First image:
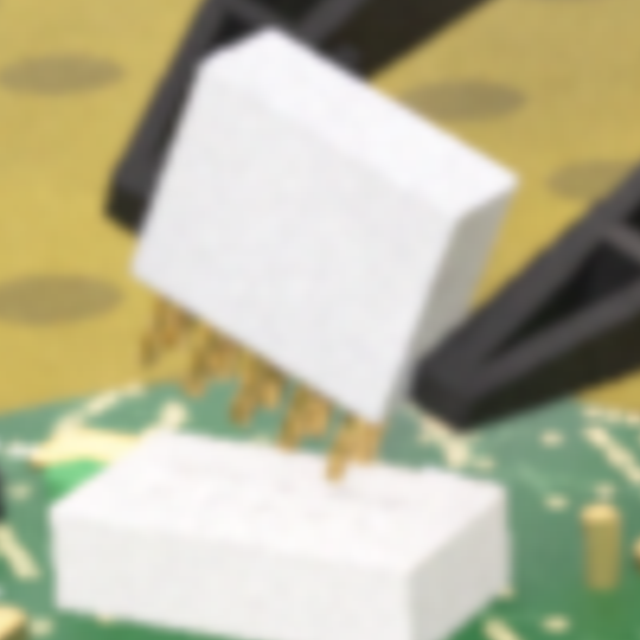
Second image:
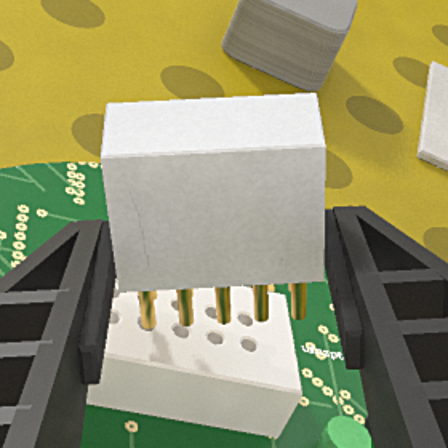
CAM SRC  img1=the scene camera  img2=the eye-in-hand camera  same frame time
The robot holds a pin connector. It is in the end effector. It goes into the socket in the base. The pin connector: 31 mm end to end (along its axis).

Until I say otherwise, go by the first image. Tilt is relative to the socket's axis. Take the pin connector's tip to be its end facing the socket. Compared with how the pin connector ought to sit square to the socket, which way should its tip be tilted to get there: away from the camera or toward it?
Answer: Toward it
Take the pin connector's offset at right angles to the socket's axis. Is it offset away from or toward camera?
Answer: Away
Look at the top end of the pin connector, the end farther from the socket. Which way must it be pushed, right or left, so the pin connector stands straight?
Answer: Left
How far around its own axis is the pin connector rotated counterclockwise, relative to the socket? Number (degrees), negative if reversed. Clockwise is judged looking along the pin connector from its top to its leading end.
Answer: -2.6
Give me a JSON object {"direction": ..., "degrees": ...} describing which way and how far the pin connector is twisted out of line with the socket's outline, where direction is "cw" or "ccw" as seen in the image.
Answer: {"direction": "cw", "degrees": 2.6}
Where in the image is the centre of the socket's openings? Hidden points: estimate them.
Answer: [279, 495]
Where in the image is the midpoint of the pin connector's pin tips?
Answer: [253, 411]
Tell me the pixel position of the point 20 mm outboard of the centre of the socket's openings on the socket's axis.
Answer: [268, 283]
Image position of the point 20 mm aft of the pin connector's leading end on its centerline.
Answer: [323, 225]
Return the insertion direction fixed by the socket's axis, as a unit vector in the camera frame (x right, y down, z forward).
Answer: [-0.01, 0.90, 0.44]
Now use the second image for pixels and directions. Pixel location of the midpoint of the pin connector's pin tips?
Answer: [223, 305]
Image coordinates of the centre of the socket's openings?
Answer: [181, 317]
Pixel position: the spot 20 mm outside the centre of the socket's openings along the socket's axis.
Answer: [230, 211]
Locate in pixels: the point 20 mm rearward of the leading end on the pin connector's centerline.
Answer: [216, 193]
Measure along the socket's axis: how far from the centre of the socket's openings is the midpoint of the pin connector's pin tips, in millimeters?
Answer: 6.4 mm
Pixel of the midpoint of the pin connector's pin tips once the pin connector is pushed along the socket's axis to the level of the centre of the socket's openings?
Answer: [208, 337]
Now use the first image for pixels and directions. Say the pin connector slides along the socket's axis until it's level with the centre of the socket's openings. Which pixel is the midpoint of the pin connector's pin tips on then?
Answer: [257, 477]
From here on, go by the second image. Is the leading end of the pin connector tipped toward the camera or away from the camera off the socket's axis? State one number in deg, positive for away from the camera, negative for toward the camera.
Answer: 9.6
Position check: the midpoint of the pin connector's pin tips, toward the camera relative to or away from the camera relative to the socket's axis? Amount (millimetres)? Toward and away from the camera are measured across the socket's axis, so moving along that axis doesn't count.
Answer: 1.4 mm toward
